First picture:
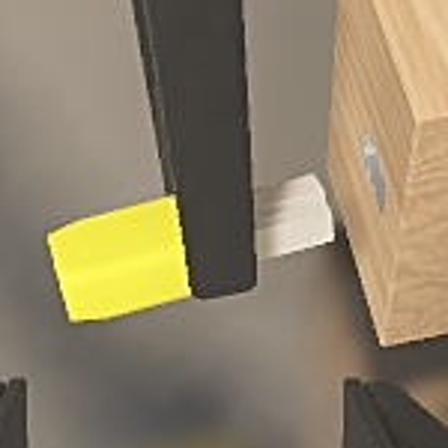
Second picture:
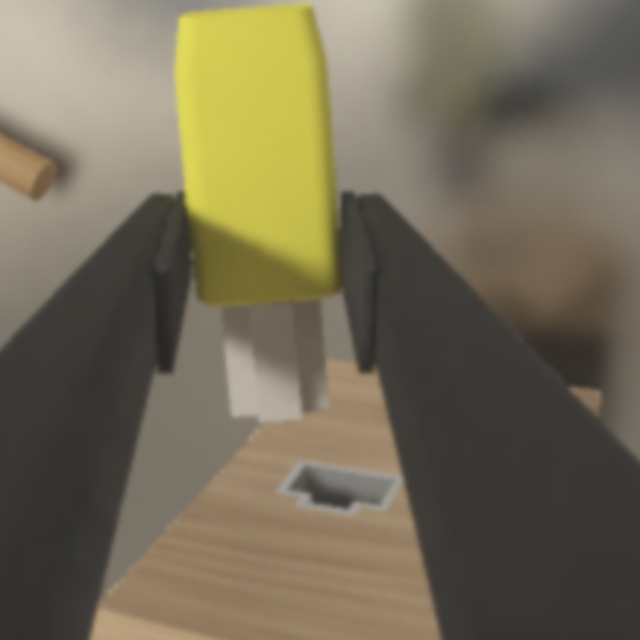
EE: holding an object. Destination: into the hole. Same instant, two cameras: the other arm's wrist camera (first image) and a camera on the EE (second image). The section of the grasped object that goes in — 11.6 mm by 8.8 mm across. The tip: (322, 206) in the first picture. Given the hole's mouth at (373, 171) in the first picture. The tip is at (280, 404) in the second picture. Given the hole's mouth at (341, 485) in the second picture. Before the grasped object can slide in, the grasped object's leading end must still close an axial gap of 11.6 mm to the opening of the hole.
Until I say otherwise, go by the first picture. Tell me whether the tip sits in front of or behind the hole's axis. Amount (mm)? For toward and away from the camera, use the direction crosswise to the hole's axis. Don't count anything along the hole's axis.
In front, 6.2 mm

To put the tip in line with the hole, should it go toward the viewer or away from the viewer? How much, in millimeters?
Away, 6.2 mm

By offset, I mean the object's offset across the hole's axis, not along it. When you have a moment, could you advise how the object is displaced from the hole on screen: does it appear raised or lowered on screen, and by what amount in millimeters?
Lowered, 4.6 mm

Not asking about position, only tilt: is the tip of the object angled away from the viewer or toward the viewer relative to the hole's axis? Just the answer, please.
Away

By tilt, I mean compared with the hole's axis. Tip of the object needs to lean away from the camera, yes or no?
No

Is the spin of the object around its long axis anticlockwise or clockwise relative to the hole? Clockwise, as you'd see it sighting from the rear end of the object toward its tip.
Anticlockwise
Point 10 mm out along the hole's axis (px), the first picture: (320, 180)
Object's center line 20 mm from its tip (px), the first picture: (214, 236)
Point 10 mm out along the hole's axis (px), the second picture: (343, 415)
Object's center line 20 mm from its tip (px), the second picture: (266, 248)
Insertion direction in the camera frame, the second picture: [0.00, 0.99, 0.13]
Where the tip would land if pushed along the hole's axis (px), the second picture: (279, 485)
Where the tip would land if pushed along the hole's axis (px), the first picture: (385, 194)
